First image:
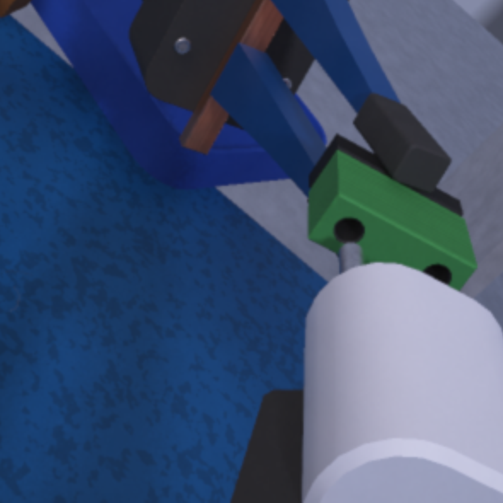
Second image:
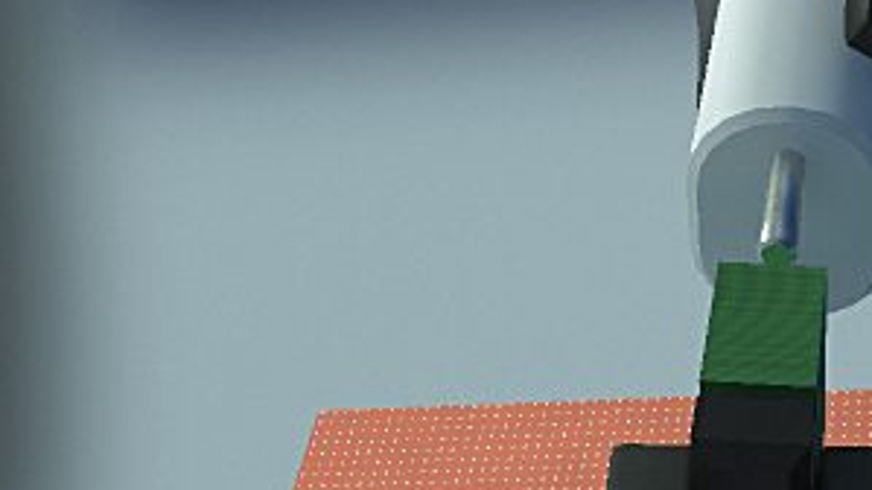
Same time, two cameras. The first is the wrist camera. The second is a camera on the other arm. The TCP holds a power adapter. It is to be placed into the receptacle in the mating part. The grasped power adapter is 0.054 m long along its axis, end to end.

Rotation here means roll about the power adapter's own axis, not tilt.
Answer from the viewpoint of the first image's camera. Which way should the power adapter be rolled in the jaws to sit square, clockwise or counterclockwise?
Counterclockwise

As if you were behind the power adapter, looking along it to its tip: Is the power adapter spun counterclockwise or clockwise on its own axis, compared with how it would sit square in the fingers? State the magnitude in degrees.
31 degrees clockwise

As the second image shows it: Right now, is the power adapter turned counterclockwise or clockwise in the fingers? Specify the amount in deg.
31 degrees counterclockwise

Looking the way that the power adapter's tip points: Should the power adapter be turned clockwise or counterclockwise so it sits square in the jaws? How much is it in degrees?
31 degrees counterclockwise
